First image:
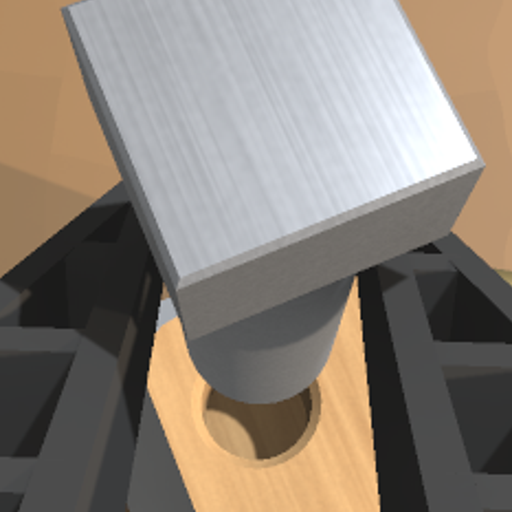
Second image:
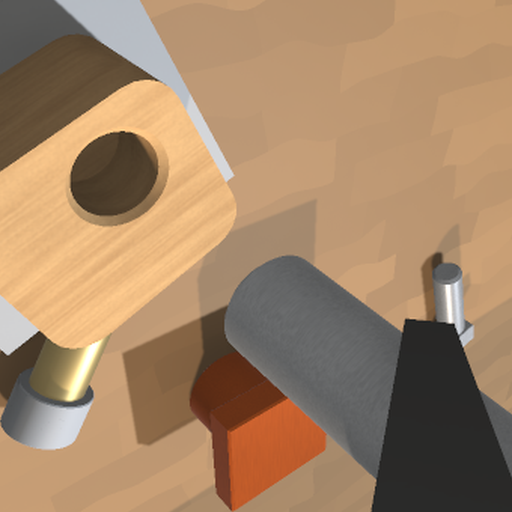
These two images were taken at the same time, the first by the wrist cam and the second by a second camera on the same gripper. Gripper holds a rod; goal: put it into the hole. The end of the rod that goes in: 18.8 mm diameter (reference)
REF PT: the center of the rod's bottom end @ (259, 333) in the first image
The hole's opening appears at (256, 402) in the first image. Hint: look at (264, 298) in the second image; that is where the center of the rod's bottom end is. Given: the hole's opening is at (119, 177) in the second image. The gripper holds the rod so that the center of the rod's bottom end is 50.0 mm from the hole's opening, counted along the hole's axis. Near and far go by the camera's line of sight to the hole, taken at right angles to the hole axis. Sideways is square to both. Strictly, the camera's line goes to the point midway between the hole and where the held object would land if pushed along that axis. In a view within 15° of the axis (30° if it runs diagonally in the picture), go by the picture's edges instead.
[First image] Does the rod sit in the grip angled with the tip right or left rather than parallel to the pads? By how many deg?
0°

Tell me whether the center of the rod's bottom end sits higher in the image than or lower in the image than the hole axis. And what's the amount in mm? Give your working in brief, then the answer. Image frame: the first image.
Tip at (259, 333), hole at (256, 402)
Gap along the axis ≈ 50.0 mm
Pushed straight in, it lands at (256, 401)
Its miss has a component of 0.6 px toward the top of the picture
Scale that way ≈ 5.81 px/mm
Offset = 0.6 / 5.81 = 0.1 mm
So: higher, 0.1 mm

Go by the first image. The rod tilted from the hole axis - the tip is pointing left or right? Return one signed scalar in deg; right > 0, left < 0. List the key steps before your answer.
Tip at (259, 333)
50 mm back along its center line: (264, 191)
If it were straight, that would be at (265, 191)
The difference has a component of 1.1 px left
At about 11.95 px/mm, that's 1.1 / 11.95 = 0.1 mm
Its rear end leans asin(0.1 / 50) = 0° that way
So: 0
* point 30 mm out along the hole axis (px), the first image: (257, 366)
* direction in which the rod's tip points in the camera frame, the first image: [-0.01, 0.33, 0.94]
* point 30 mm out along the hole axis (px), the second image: (199, 244)
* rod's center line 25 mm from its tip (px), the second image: (363, 380)
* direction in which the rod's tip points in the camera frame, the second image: [-0.70, -0.47, 0.53]
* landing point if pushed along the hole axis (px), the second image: (120, 177)
